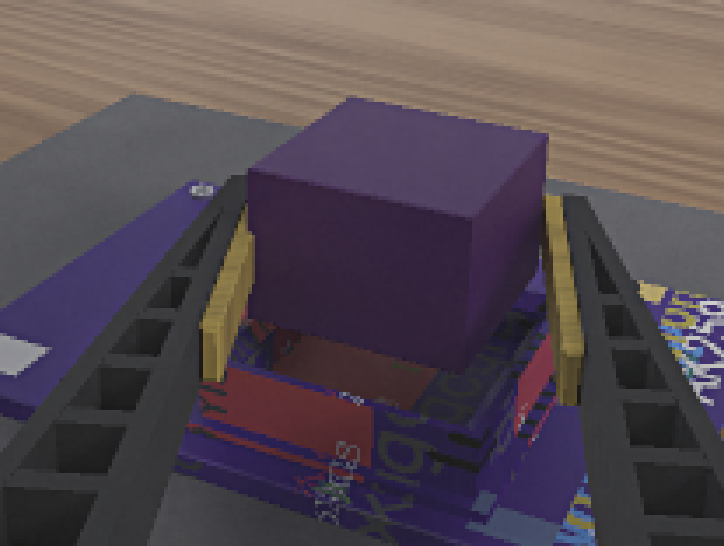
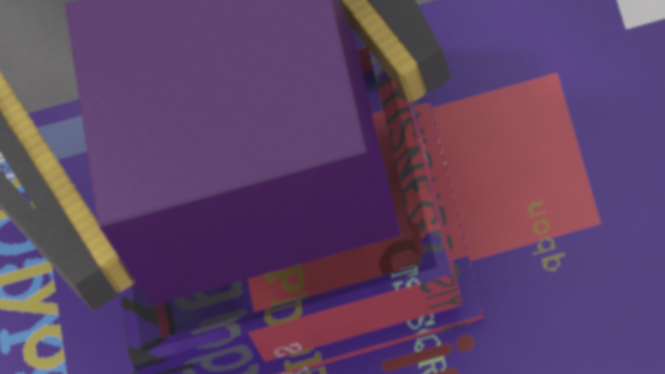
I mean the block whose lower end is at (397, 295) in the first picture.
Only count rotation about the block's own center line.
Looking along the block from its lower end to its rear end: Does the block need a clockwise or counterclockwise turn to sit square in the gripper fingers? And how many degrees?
Clockwise, 20.3°

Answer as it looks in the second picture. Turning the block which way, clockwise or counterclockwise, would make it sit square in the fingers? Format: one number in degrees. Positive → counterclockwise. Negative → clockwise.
20.3

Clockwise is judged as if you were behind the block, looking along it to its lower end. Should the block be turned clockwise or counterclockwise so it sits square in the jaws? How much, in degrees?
Counterclockwise, 20.3°

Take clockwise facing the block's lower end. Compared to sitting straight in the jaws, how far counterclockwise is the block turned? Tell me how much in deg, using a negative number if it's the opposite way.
20.3
